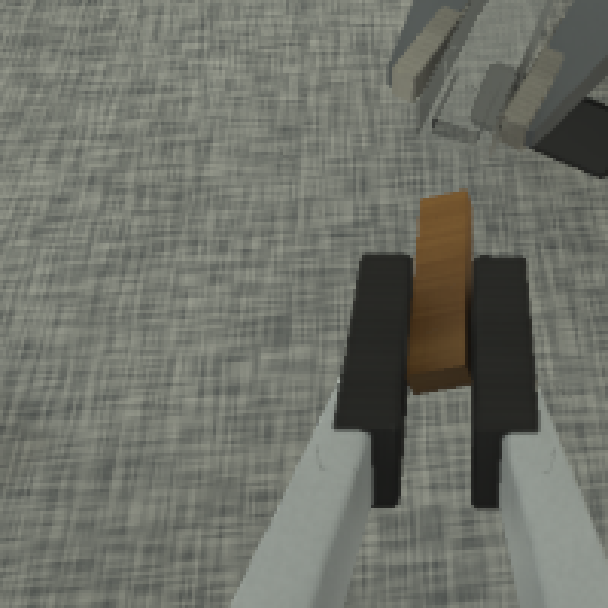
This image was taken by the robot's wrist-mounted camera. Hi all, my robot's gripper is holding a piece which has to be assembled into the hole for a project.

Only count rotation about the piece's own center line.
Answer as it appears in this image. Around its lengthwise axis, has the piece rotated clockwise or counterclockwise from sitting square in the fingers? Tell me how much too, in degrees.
counterclockwise, 16°

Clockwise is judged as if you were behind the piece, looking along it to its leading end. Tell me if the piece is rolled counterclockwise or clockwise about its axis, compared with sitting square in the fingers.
counterclockwise

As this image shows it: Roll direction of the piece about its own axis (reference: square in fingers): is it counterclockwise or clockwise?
counterclockwise
